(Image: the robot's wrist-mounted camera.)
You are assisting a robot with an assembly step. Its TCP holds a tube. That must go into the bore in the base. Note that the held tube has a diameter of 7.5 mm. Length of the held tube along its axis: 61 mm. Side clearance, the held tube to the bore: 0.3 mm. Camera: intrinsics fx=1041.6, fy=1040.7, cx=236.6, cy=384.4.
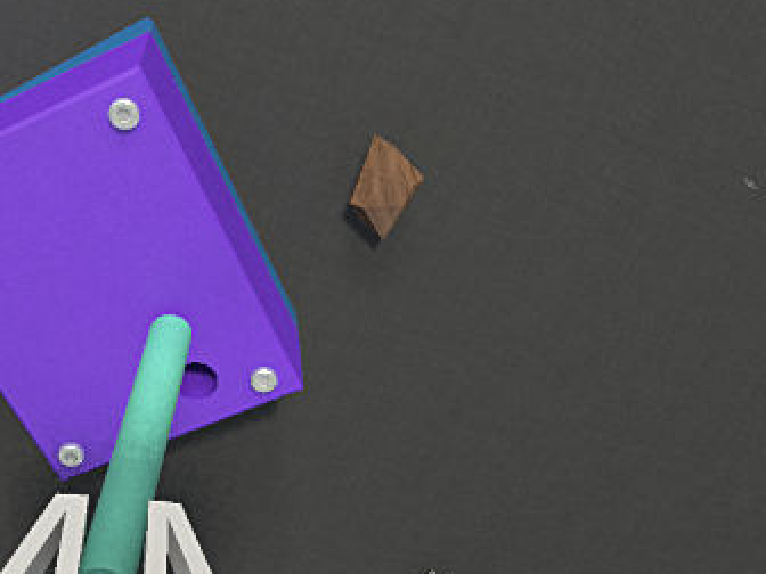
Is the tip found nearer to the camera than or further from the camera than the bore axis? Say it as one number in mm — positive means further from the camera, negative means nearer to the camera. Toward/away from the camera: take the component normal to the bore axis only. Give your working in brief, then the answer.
Tip at (170,333), bore at (196,381)
Gap along the axis ≈ 2.0 mm
Pushed straight in, it lands at (171,327)
Its miss has a component of 50.9 px nearer to the camera
Scale that way ≈ 4.8 px/mm
Offset = 50.9 / 4.8 = 10.6 mm
Answer: -10.6

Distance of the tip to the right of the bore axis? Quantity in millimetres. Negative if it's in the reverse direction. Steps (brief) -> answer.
Tip at (170,333), bore at (196,381)
Gap along the axis ≈ 2.0 mm
Pushed straight in, it lands at (171,327)
Its miss has a component of 29.5 px to the left
Scale that way ≈ 5.57 px/mm
Offset = 29.5 / 5.57 = 5.3 mm
Answer: -5.3

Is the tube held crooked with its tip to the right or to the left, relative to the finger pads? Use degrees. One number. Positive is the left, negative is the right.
-7

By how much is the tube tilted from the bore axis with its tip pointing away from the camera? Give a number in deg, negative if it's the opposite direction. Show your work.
Tip at (170,333)
50 mm back along its center line: (119,527)
If it were straight, that would be at (149,513)
The difference has a component of 17.2 px further from the camera
At about 5.75 px/mm, that's 17.2 / 5.75 = 3.0 mm
Its tail end leans asin(3.0 / 50) = 3° that way, so its tip points nearer to the camera
Answer: -3

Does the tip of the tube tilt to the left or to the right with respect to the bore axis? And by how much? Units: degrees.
4° right
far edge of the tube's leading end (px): (169,350)
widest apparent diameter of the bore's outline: 44 px
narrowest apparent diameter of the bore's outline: 37 px
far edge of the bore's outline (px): (194,399)
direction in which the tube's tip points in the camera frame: [0.09, -0.57, 0.82]
